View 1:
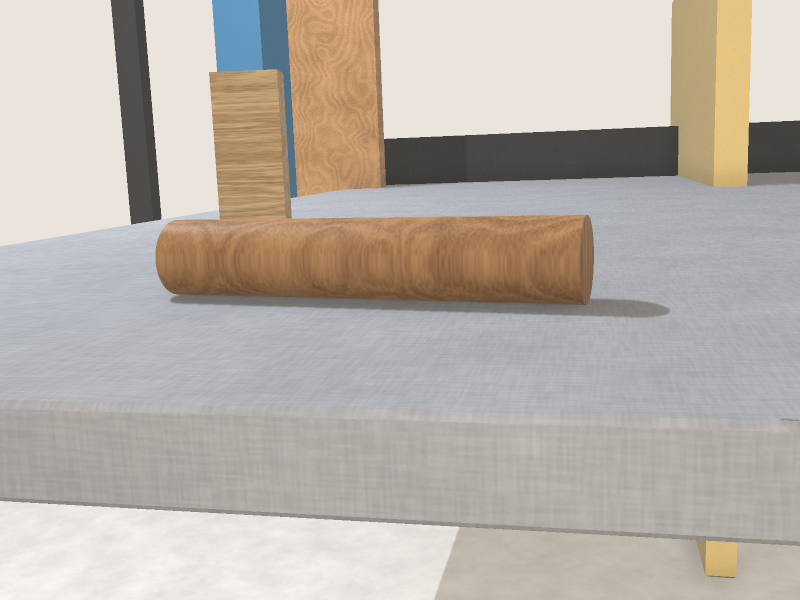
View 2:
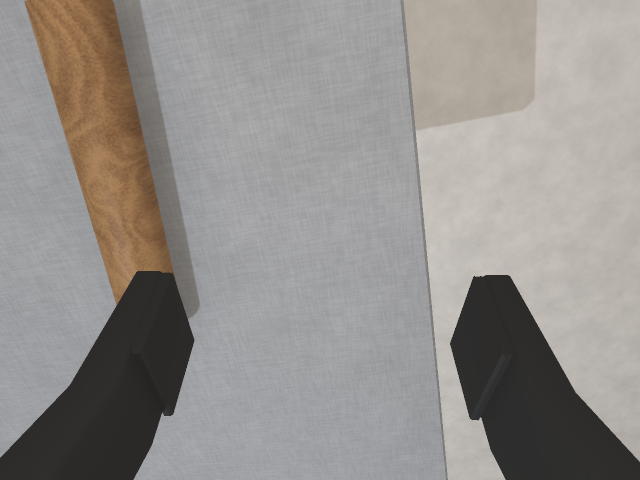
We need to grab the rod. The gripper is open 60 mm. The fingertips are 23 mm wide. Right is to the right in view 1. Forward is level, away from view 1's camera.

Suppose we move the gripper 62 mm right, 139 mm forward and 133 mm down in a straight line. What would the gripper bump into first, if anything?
The rod
